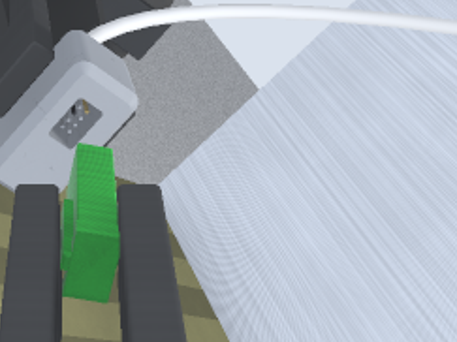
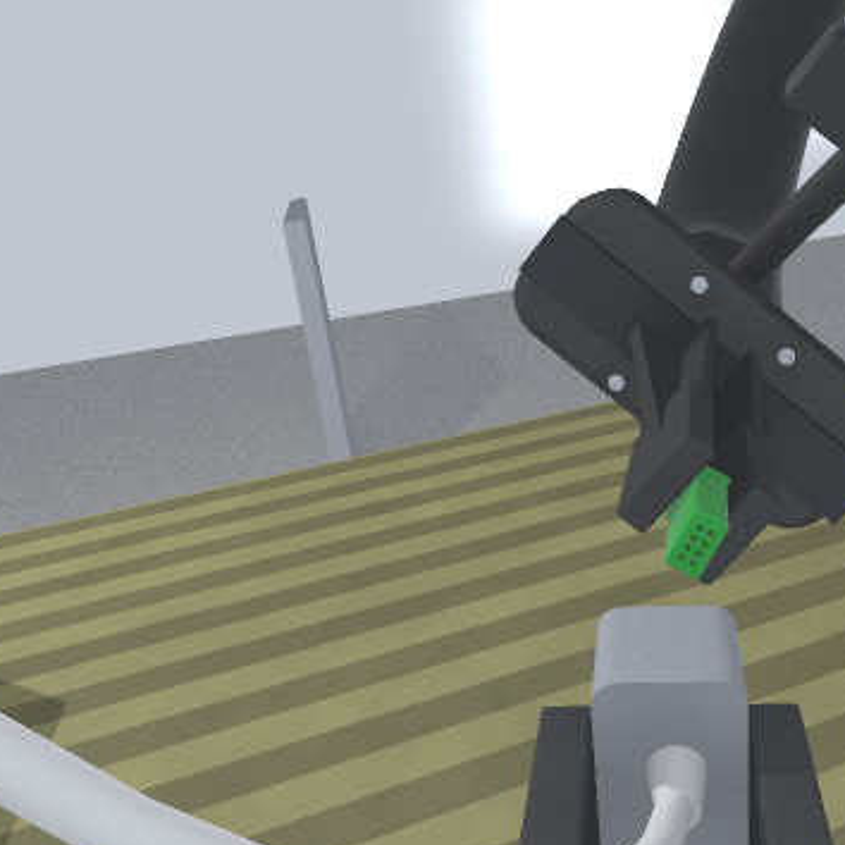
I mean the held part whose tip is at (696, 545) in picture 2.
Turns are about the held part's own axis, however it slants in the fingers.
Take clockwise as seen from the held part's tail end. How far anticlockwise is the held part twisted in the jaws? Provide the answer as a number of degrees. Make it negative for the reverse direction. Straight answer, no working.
-11.6
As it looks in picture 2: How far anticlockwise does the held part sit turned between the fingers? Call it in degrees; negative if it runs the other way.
+11.6
